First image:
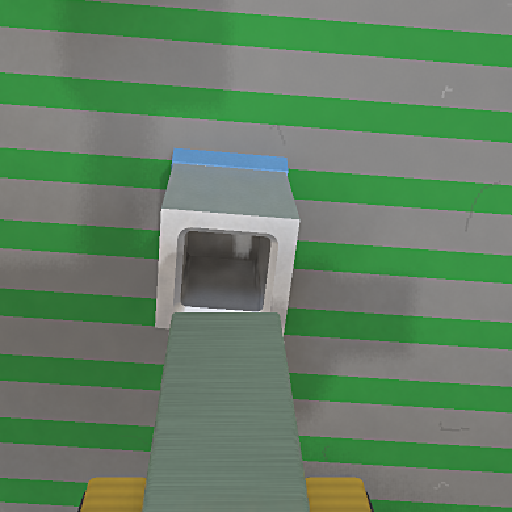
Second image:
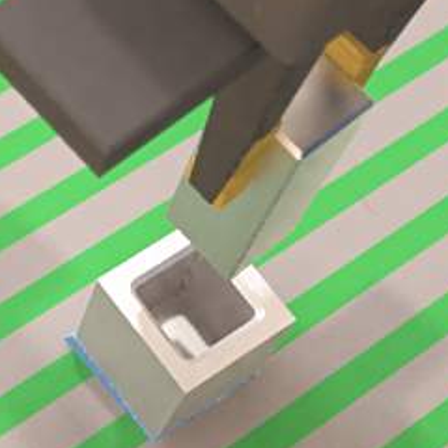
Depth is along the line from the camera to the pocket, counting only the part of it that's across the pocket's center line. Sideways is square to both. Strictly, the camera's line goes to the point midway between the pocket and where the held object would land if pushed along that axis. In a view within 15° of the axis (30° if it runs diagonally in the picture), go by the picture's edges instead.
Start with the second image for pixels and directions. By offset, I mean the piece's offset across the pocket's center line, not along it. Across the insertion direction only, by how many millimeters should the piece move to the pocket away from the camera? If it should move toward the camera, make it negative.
-0.9 mm
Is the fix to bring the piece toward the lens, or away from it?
Toward the lens, 0.9 mm.
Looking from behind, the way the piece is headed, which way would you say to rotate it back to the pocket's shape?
Clockwise.
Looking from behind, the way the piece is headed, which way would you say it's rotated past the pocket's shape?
Counterclockwise.
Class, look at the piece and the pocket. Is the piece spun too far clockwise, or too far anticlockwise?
anticlockwise
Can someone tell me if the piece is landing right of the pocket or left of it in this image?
It's landing left of it.
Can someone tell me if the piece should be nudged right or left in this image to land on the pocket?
It should be nudged right.
